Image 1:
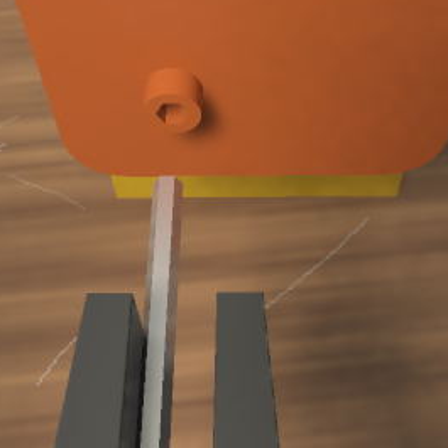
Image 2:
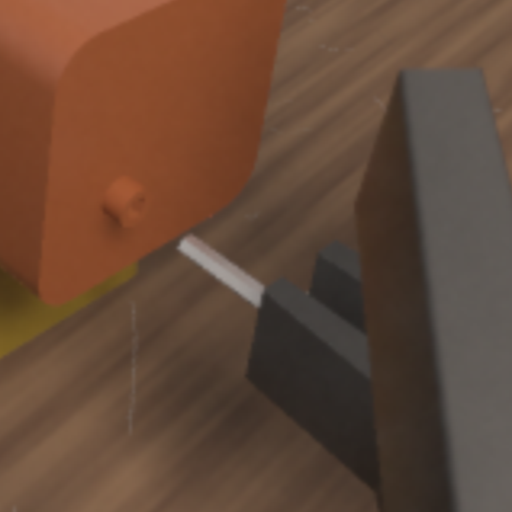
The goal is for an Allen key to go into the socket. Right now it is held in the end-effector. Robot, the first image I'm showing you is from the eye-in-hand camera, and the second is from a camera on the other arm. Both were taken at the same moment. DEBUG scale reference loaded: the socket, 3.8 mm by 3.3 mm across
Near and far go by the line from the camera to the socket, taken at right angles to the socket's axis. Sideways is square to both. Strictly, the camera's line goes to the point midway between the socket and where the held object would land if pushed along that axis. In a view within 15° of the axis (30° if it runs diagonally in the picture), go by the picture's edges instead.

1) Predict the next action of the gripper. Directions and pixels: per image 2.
It's lined up and straight, so guide it straight in.
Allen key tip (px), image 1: (168, 182)
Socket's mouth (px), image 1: (172, 114)
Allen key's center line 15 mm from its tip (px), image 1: (160, 306)
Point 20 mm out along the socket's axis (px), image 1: (162, 264)
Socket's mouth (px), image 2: (136, 208)
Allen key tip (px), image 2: (185, 243)
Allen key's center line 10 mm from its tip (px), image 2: (237, 281)
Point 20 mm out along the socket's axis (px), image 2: (239, 282)
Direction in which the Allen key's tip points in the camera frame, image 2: [-0.70, -0.46, 0.55]
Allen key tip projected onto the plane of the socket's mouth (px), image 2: (136, 208)
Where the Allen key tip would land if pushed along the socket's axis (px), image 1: (172, 113)
